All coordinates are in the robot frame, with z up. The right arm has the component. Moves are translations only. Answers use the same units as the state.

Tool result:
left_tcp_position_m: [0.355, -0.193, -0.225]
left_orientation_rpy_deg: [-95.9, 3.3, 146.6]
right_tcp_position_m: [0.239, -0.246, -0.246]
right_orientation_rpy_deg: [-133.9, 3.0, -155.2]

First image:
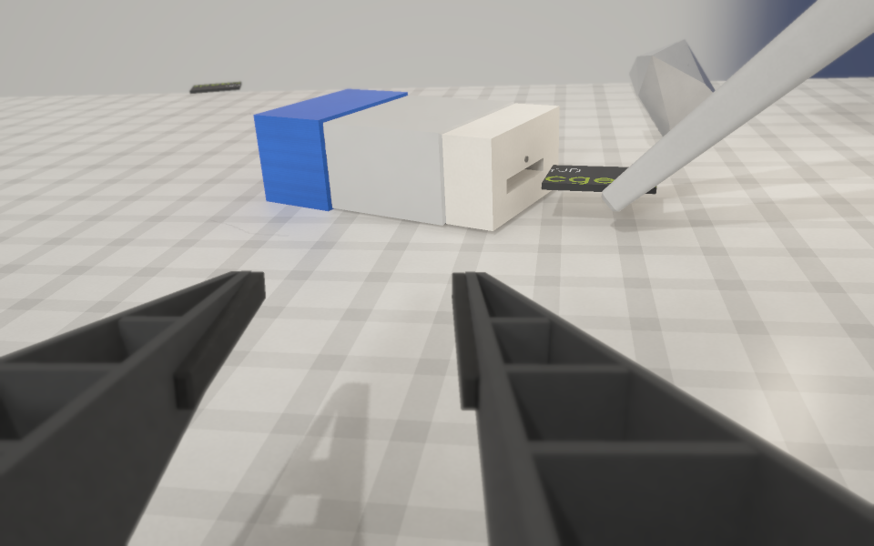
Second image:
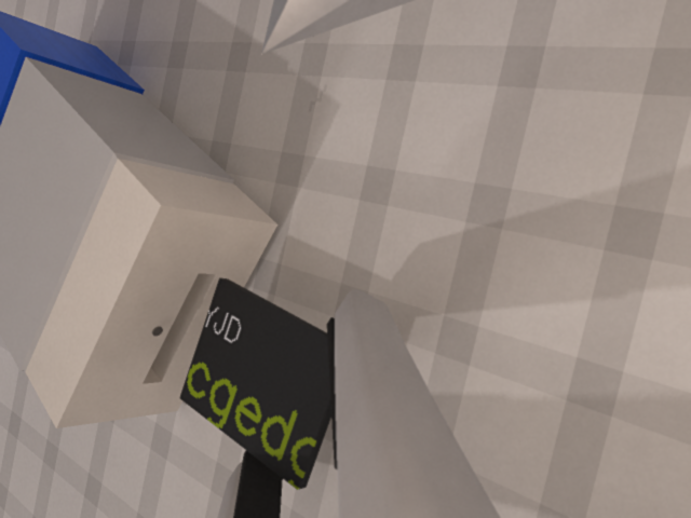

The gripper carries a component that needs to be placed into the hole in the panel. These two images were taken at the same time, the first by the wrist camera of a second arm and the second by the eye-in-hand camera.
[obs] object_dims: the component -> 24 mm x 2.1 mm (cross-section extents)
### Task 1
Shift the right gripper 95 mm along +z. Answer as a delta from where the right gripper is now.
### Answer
[0.000, 0.000, 0.095]
